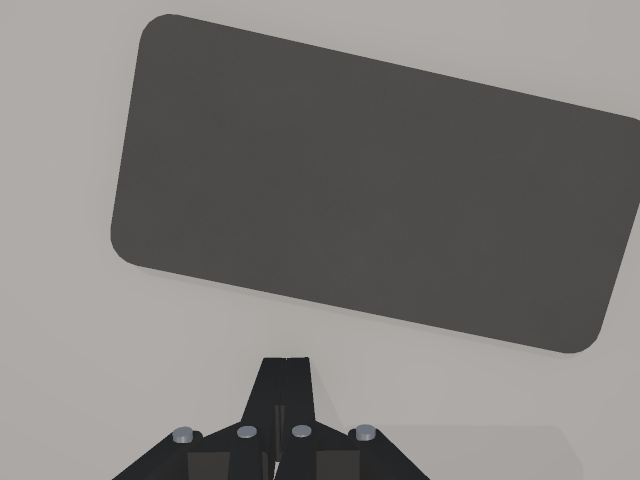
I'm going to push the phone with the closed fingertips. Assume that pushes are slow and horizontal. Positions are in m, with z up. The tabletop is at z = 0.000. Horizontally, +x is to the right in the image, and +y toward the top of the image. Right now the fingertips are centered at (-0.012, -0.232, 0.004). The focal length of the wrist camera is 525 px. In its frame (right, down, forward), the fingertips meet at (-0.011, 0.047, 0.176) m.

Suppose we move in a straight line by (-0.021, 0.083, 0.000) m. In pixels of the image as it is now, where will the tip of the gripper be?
(215, 126)

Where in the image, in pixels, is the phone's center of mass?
(378, 191)

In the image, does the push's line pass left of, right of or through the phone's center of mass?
Left of it

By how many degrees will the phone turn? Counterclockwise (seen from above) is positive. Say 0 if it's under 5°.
-33
